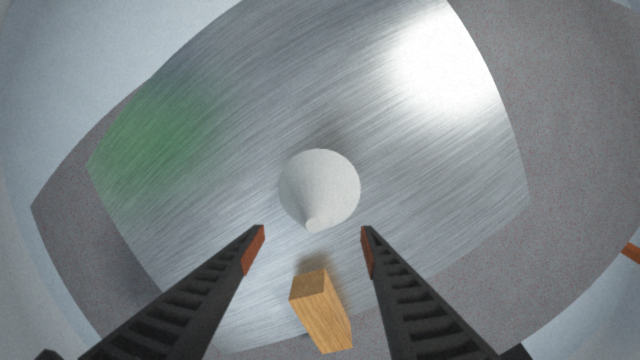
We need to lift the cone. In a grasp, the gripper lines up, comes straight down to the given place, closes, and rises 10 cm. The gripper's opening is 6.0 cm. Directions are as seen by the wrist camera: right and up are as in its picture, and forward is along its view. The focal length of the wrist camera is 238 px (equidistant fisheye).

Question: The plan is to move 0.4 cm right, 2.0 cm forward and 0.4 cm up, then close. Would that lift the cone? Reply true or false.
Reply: true
